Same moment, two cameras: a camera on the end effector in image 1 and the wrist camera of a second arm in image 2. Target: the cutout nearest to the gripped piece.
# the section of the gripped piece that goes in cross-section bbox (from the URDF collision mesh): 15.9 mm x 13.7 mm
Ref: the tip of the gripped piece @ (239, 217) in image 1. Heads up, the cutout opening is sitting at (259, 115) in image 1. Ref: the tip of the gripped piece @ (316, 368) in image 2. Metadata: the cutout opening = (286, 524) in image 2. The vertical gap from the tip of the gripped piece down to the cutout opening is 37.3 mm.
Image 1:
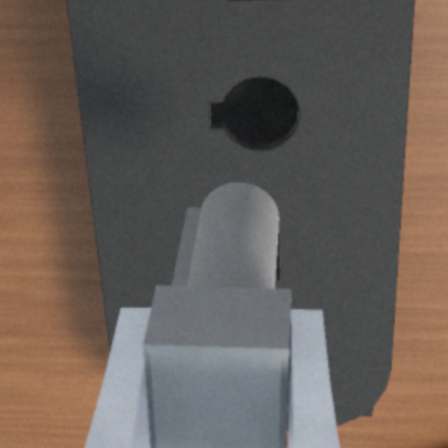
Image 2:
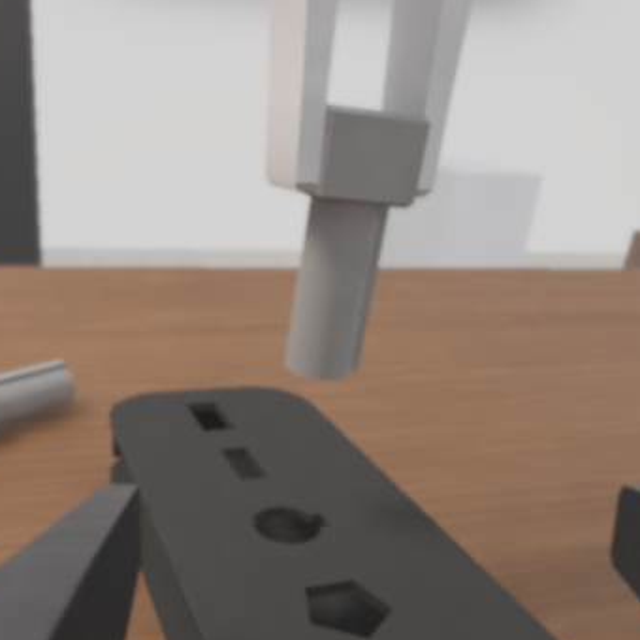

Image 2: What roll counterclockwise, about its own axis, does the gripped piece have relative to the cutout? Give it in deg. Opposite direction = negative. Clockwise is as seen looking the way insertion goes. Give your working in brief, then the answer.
Across its tip, its midline runs from (281, 368) to (349, 368)
Matched to the cutout, that would run from (282, 368) to (349, 368)
So it's rolled about 1° clockwise
Answer: -1

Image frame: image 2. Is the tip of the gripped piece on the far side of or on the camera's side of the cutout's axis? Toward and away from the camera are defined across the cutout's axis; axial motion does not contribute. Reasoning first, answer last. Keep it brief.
Image 2: tip at (316, 368), cutout at (286, 524)
Image 1: tip at (239, 217), cutout at (259, 115)
Let g be the gap along the axis, d the offset away from image 2's camera, and s the offset to the right in image 2
s ≈ 2.4 mm
In image 2 it looks 33.5 mm out along the axis: 0.85 g + 0.53 d = 33.5
In image 1 it looks 17.3 mm out along the axis: 0.41 g + 0.82 d - 0.4 s = 17.3
Solving: g = 37.1 mm, d = 3.7 mm
Answer: far side

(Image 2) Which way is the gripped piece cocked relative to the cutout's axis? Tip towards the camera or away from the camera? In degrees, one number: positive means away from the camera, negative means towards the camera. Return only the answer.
-1
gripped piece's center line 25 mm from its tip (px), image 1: (229, 298)
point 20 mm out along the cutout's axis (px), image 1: (260, 160)
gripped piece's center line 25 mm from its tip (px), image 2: (336, 251)
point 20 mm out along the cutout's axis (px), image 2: (295, 446)
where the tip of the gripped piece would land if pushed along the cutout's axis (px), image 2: (298, 517)
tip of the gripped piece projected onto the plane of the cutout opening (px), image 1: (241, 124)

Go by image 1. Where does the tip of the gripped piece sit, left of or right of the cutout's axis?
left

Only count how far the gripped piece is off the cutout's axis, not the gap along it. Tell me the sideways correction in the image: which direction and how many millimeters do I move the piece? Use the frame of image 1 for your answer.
Right, 3.6 mm
